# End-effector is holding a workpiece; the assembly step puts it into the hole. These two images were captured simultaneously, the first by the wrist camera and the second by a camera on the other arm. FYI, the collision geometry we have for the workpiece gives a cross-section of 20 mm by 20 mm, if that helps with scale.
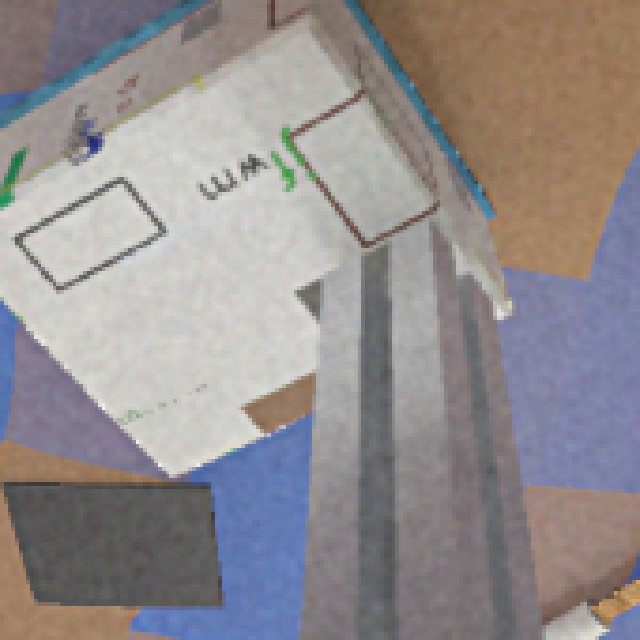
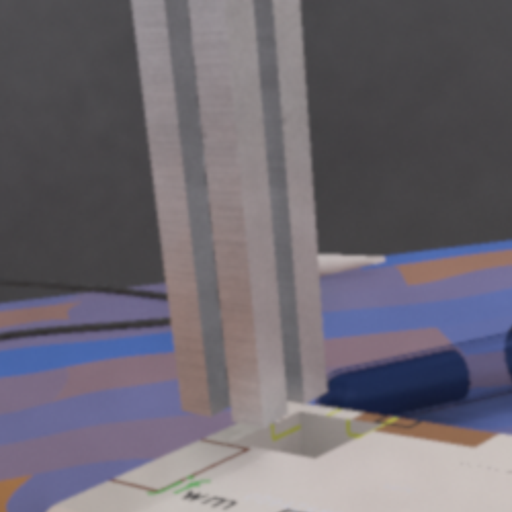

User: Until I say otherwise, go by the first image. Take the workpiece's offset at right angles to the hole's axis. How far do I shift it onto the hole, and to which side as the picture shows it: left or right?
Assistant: 5.6 mm to the left
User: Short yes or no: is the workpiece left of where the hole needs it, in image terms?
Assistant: No
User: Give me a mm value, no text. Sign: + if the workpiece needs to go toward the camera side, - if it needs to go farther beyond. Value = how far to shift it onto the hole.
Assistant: -7.8
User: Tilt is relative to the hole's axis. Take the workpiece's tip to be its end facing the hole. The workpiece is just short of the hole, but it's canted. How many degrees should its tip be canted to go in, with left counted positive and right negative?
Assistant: +4°
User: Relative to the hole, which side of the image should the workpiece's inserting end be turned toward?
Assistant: Left
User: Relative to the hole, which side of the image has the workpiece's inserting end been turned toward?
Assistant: Right
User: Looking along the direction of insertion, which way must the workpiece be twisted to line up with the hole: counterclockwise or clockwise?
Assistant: clockwise
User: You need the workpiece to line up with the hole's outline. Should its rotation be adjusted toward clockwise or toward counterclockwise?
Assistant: It should be adjusted toward clockwise.
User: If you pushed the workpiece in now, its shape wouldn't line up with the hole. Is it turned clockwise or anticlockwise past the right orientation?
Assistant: It's turned anticlockwise past it.
